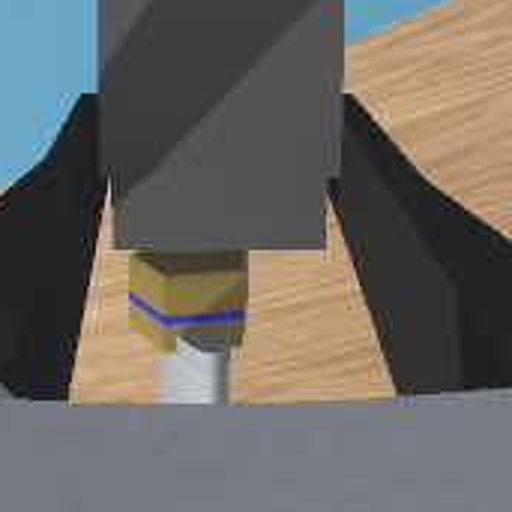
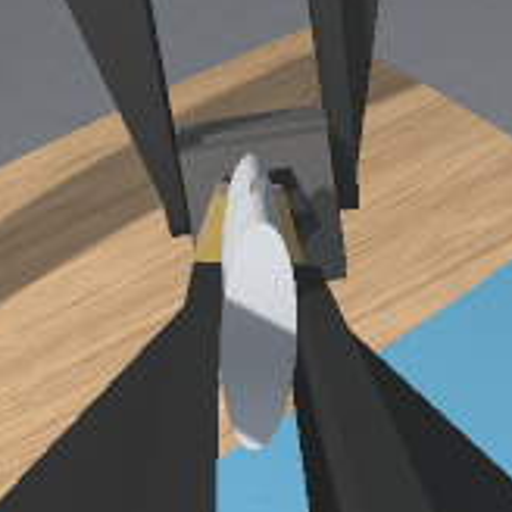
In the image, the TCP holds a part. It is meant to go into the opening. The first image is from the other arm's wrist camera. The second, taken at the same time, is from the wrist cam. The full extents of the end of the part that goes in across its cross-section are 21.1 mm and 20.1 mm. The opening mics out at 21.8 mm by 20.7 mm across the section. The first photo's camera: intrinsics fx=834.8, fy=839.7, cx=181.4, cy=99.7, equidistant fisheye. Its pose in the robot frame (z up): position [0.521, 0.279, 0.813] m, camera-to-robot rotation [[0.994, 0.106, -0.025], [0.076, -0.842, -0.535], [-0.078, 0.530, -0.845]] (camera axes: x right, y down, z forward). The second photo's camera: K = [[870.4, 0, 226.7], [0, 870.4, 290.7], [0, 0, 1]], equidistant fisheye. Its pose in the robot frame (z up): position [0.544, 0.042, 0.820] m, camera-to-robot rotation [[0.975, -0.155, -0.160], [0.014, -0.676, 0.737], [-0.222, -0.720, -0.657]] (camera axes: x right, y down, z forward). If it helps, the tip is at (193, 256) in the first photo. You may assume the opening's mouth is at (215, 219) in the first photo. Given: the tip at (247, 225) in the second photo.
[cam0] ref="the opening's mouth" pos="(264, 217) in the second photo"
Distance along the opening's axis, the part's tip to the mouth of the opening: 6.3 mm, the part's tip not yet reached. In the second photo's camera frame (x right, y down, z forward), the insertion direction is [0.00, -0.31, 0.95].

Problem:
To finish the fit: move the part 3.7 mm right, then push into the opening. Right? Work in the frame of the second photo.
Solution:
Not yet. Roll the part 11° counterclockwise, as seen from its rear end. Then make that move, and push it straight in.
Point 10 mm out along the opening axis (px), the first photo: (215, 275)
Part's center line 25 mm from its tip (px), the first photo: (192, 388)
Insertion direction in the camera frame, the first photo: [0.00, -0.99, -0.15]
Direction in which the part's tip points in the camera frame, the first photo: [0.00, -0.99, -0.15]
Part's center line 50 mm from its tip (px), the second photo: (255, 303)
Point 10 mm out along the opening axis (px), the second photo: (266, 228)
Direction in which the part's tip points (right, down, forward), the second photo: [0.00, -0.31, 0.95]
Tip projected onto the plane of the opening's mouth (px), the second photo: (247, 218)
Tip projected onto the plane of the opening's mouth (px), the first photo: (193, 219)
